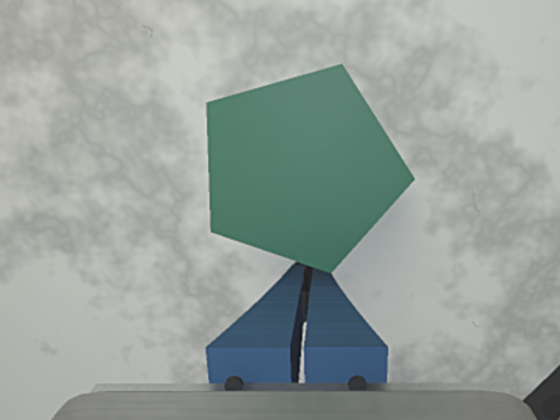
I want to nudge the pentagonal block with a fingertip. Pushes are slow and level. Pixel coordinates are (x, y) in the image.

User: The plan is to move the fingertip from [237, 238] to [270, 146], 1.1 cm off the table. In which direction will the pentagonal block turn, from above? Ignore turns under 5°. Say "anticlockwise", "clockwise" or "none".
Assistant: clockwise
